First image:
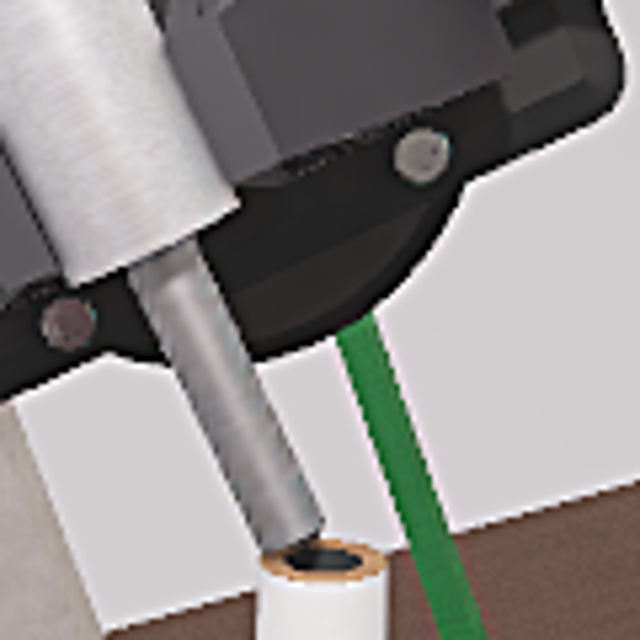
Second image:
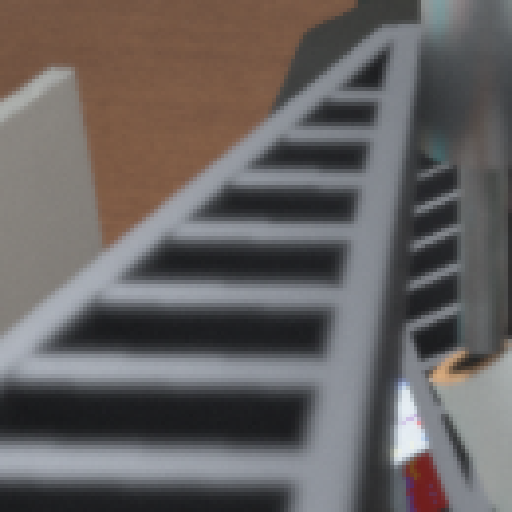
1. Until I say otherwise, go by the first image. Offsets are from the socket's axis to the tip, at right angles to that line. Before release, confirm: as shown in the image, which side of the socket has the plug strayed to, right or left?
Left
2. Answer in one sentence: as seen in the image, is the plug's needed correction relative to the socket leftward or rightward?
Its needed correction is rightward.
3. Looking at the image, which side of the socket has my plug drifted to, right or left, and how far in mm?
Left, 1.4 mm
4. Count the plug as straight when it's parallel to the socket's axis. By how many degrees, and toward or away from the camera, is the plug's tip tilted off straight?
7 degrees, toward the camera.
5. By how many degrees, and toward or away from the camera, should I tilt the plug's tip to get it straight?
7 degrees, away from the camera.
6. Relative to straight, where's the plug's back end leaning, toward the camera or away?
It's leaning away from the camera.
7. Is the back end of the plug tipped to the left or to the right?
left
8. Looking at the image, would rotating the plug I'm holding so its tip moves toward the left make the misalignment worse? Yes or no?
No
